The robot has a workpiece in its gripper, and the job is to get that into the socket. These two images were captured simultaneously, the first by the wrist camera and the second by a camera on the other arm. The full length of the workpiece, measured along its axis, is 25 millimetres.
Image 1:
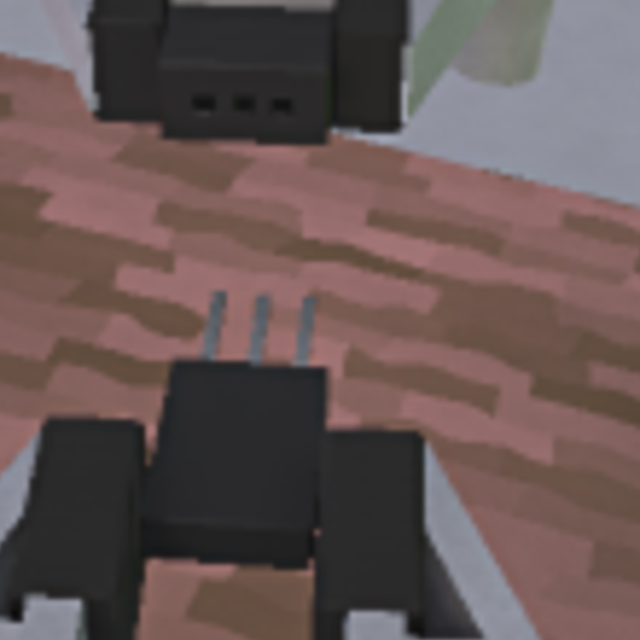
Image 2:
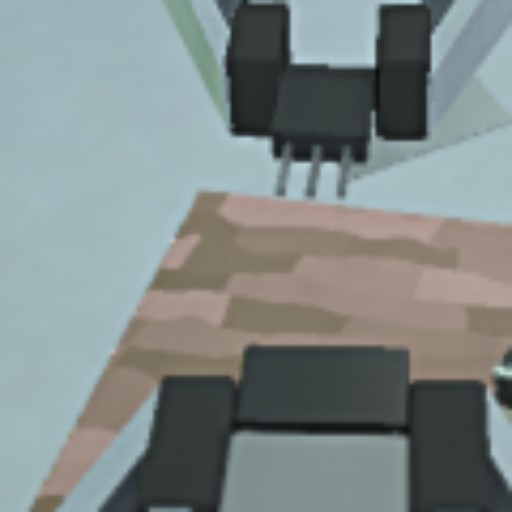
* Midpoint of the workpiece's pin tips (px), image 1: (264, 299)
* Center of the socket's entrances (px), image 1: (243, 106)
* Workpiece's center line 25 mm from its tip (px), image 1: (225, 545)
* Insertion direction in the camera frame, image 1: [0.04, -0.65, 0.76]
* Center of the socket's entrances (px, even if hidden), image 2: (328, 375)
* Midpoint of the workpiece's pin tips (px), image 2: (310, 194)
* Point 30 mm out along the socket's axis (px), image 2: (342, 190)
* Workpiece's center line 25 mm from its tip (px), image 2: (331, 79)
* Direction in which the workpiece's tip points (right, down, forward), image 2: [-0.06, 0.63, -0.77]
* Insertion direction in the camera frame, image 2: [-0.01, 0.64, -0.77]
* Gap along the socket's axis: 27.8 mm
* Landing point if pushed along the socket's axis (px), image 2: (291, 366)
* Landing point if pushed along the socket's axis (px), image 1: (282, 98)

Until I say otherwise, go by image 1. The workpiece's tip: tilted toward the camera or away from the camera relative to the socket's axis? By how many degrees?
Toward, 1 degree

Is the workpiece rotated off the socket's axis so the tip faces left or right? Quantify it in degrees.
Right, 3 degrees

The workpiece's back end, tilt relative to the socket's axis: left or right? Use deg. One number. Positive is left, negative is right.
3

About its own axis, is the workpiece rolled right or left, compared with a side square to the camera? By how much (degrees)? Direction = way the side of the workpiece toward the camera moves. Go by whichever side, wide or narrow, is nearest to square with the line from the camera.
Left, 7 degrees

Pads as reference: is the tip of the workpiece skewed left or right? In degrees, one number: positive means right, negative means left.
3

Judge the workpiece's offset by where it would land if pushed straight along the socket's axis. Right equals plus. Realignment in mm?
-3.4 mm
